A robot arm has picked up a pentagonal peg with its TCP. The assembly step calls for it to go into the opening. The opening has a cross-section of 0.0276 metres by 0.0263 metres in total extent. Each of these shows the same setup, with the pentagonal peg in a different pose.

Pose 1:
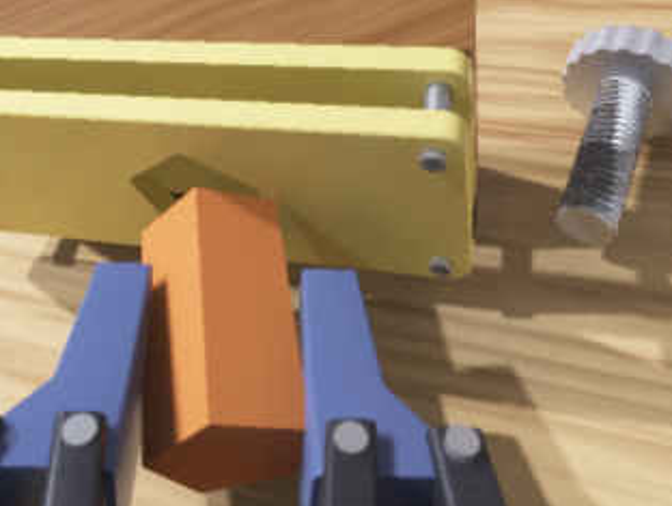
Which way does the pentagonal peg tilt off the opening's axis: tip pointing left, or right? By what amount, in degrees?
18 degrees left
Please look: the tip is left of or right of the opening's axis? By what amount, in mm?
5.1 mm right
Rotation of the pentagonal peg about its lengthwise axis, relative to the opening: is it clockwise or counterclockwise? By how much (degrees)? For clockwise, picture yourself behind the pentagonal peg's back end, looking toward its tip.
1 degree counterclockwise
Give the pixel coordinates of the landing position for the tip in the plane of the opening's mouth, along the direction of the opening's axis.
[221, 209]

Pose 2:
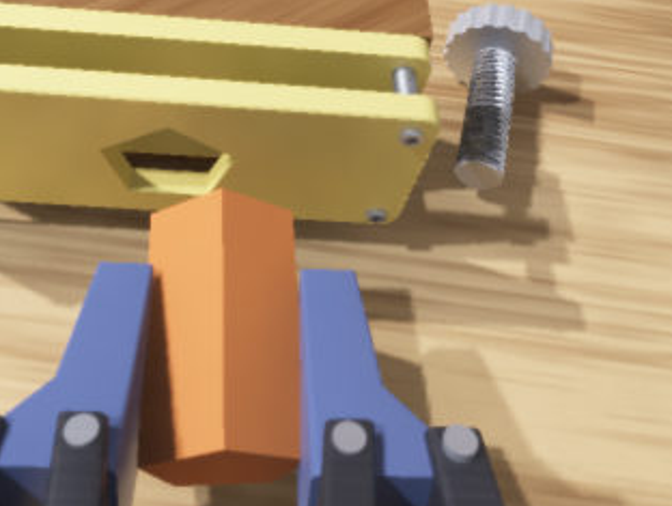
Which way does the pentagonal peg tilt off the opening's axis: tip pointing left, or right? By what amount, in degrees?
4 degrees left
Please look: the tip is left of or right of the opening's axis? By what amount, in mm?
11.8 mm right
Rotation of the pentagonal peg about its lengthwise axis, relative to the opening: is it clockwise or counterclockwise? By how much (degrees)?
3 degrees counterclockwise
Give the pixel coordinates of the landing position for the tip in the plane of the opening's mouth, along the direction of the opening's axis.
[226, 160]

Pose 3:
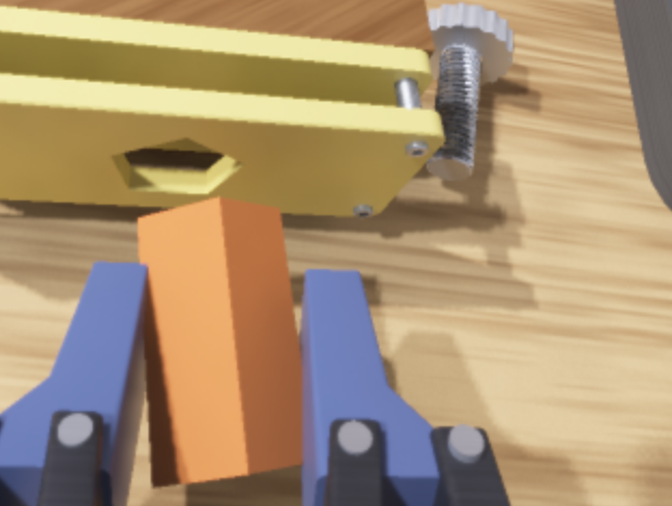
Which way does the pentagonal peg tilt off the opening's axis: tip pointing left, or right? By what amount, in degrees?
6 degrees left
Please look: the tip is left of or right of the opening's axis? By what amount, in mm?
6.2 mm right
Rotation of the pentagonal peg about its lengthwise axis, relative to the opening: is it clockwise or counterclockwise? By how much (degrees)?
1 degree counterclockwise
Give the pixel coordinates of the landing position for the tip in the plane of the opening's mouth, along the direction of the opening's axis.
[206, 147]

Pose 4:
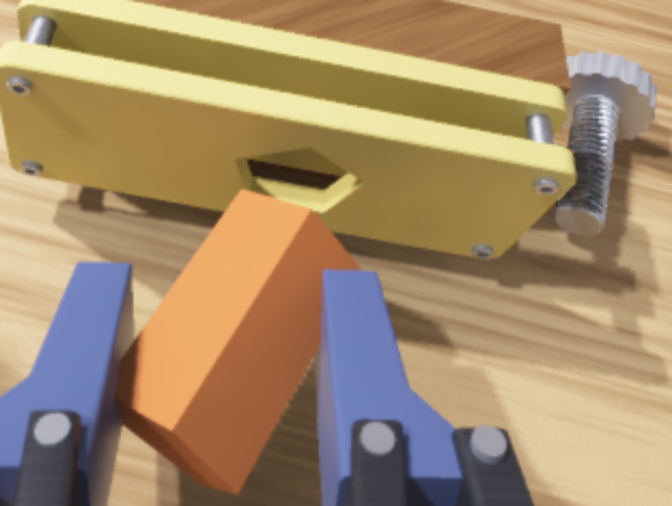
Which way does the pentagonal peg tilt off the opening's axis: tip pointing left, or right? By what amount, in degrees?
25 degrees right
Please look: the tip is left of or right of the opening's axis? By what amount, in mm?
1.1 mm right
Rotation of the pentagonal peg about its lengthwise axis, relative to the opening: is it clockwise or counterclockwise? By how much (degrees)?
1 degree clockwise
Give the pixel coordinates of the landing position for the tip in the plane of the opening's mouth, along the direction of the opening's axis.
[303, 164]

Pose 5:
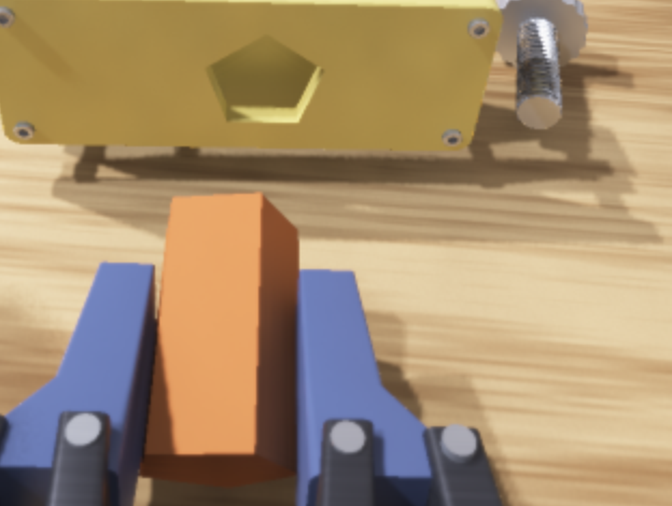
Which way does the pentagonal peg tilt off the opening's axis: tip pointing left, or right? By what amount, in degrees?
2 degrees right
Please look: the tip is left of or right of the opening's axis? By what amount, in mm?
7.5 mm left
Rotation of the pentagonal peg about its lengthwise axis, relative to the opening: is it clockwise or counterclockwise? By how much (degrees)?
26 degrees clockwise
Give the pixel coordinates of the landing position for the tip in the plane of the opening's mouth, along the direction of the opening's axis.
[231, 91]
